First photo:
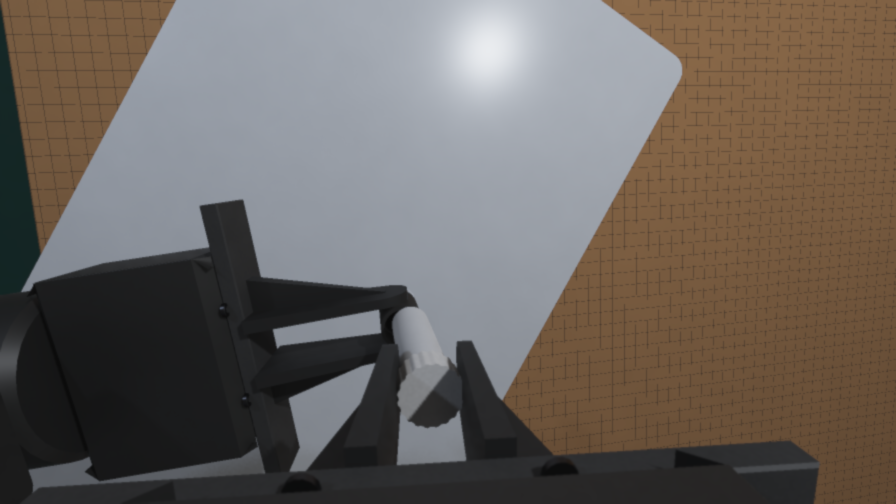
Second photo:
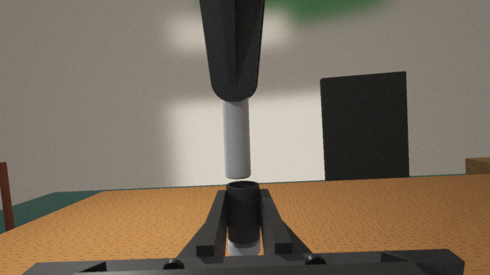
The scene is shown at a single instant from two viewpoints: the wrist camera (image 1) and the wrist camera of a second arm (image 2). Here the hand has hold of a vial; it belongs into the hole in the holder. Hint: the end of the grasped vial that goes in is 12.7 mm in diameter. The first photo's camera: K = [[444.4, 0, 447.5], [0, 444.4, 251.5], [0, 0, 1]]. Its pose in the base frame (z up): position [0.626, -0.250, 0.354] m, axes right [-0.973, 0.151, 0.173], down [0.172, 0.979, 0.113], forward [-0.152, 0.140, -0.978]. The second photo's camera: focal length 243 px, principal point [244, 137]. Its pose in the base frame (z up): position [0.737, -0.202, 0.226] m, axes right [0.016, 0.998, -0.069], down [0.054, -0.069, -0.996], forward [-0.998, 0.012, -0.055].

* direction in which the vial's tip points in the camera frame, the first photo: [-0.17, -0.15, 0.97]
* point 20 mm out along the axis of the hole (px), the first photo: [407, 348]
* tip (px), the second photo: [238, 176]
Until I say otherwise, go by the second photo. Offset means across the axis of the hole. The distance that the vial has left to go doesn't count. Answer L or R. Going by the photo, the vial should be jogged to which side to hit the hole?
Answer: R
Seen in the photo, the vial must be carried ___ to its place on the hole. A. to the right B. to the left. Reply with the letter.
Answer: A
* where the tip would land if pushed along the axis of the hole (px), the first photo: [409, 320]
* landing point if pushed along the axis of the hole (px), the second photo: [238, 183]
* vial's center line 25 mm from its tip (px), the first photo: [417, 348]
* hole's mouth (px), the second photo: [242, 184]
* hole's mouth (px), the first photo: [402, 327]
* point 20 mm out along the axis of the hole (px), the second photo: [241, 143]
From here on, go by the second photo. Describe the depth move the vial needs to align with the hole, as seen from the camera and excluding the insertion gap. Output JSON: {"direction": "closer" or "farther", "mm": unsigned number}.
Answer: {"direction": "closer", "mm": 2.8}
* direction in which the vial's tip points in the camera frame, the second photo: [0.03, 1.00, 0.06]
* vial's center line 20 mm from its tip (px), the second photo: [236, 136]
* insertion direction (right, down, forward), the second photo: [0.03, 1.00, 0.06]
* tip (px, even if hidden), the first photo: [410, 323]
